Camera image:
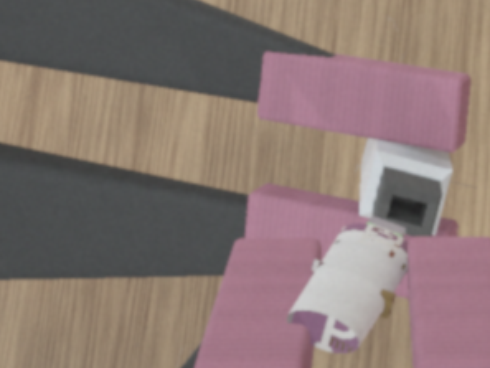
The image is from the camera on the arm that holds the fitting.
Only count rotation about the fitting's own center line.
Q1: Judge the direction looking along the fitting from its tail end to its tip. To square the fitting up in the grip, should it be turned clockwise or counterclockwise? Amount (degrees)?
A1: counterclockwise, 16.6°

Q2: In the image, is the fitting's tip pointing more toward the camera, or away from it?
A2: away

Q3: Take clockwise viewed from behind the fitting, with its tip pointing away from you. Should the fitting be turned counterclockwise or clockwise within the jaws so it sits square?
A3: counterclockwise
